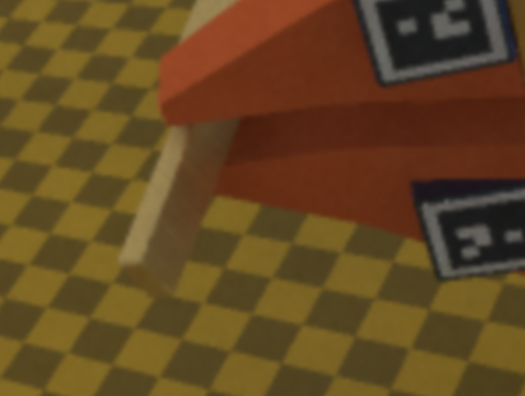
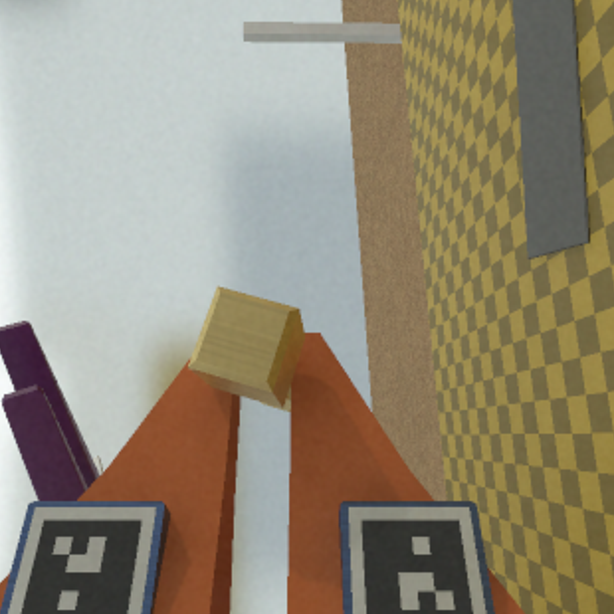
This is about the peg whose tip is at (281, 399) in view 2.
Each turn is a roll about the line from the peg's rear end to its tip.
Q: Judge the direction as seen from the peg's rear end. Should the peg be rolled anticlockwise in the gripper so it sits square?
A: Yes
